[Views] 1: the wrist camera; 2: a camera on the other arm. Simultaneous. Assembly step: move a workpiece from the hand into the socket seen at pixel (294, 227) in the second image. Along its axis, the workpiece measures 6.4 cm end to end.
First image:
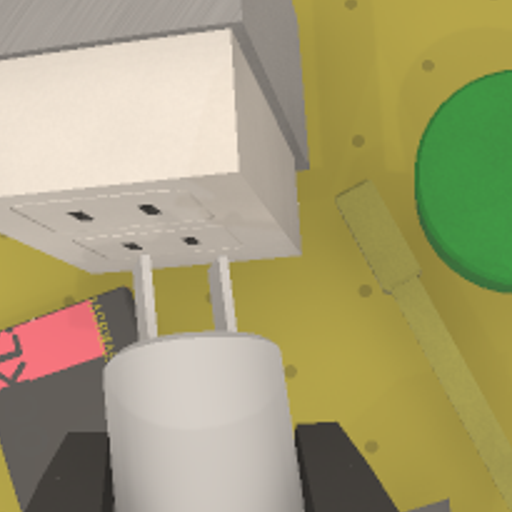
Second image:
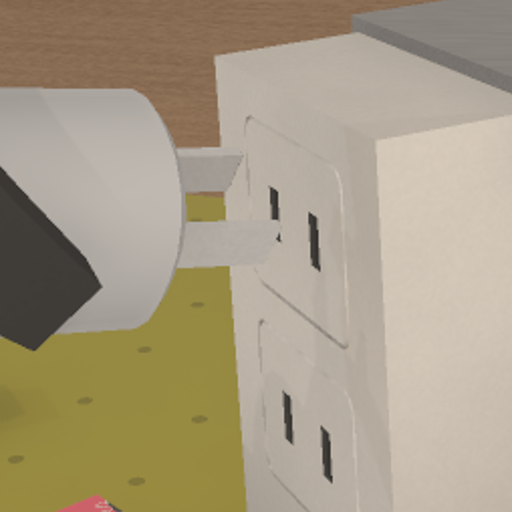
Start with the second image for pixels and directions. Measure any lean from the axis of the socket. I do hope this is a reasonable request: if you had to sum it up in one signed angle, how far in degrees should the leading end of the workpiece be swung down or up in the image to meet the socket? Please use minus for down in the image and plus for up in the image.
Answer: +8°

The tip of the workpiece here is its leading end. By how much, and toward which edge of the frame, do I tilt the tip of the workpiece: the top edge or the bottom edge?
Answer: 8° toward the top edge

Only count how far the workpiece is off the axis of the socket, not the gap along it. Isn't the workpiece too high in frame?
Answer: Yes

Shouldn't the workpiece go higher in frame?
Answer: No

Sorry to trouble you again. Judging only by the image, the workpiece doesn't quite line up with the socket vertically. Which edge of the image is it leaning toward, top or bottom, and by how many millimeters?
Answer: Top, 3.9 mm

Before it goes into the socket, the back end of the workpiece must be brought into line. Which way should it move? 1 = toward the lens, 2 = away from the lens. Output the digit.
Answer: 2

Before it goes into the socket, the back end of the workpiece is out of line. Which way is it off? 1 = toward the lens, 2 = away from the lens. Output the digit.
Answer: 1

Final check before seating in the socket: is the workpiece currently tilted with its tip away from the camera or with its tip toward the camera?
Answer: It is tilted with its tip 9° away from the camera.

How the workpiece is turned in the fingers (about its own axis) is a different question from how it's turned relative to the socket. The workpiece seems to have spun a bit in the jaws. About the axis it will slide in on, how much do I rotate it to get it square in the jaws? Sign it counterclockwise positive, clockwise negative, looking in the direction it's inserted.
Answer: 16°

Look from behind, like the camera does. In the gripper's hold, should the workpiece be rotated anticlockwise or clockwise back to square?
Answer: It should be rotated anticlockwise by 16 degrees.

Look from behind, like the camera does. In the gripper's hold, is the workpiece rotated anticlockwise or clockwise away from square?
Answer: It's rotated clockwise by 16 degrees.

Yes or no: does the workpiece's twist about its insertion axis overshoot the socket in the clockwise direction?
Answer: Yes

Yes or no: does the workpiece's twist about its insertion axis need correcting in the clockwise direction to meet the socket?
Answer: No

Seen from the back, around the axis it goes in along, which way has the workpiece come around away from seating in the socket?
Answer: Clockwise

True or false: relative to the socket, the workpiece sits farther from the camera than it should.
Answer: False

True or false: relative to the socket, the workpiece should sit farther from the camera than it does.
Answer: True
